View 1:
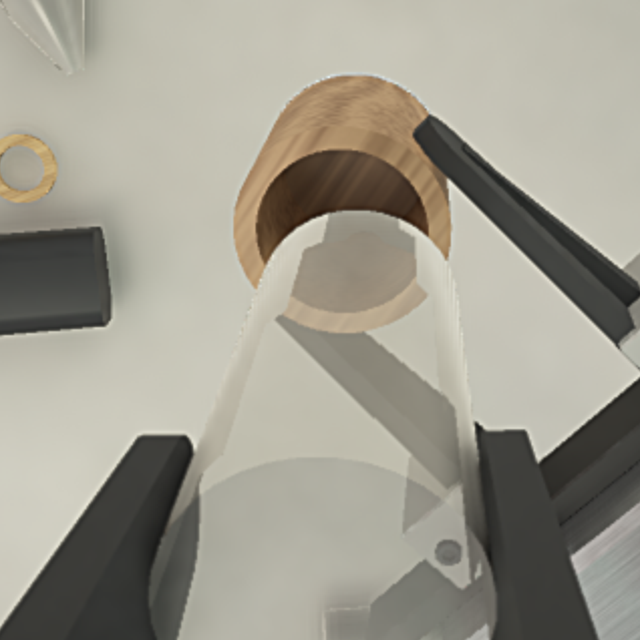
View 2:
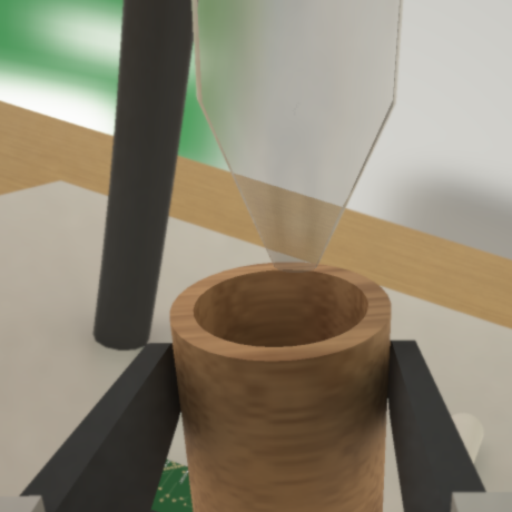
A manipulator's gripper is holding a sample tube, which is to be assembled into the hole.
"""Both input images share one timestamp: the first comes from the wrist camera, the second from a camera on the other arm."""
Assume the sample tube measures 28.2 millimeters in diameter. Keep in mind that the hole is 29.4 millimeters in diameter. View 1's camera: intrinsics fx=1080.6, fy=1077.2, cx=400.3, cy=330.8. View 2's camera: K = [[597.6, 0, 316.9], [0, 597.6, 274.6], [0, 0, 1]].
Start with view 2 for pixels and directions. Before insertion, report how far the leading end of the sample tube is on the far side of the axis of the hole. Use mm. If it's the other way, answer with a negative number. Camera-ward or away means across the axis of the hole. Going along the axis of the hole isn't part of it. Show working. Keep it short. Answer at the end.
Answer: View 2: tip at (295, 264), hole at (281, 303)
View 1: tip at (364, 251), hole at (342, 233)
Let g be the gap along the axis, d the offset away from view 2's camera, and s the offset to the right in view 2
s ≈ 2.5 mm
In view 2 it looks 6.1 mm out along the axis: 0.9 g + 0.44 d - 0.01 s = 6.1
In view 1 it looks 4.1 mm across the axis (right is positive): -0.88 d + 0.47 s = 4.1
Solving: g = 8.4 mm, d = -3.3 mm
=> -3.3

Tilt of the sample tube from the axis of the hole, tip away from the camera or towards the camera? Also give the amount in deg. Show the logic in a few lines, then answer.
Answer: Tip at (295, 264)
30 mm back along its center line: (297, 64)
If it were straight, that would be at (290, 64)
The difference has a component of 0.3 px away from the camera
At about 0.55 px/mm, that's 0.3 / 0.55 = 0.5 mm
Its tail end leans asin(0.5 / 30) = 1° that way, so its tip points towards the camera
=> Towards, 1°

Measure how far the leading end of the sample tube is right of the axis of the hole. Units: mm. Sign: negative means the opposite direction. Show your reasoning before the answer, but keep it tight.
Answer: Tip at (295, 264), hole at (281, 303)
Gap along the axis ≈ 8.4 mm
Pushed straight in, it lands at (296, 311)
Its miss has a component of 15.2 px right
Scale that way ≈ 6.0 px/mm
Offset = 15.2 / 6.0 = 2.5 mm
=> 2.5
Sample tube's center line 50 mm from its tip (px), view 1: (349, 378)
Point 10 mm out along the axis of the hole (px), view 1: (338, 253)
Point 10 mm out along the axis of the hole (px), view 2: (279, 248)
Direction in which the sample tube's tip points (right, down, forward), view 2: [-0.02, 0.92, 0.38]
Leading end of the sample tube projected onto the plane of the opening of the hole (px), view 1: (366, 234)

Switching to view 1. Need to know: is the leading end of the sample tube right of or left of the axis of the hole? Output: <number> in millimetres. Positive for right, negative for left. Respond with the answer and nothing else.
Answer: 4.1

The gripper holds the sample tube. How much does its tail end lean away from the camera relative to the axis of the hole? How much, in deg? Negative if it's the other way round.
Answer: -2
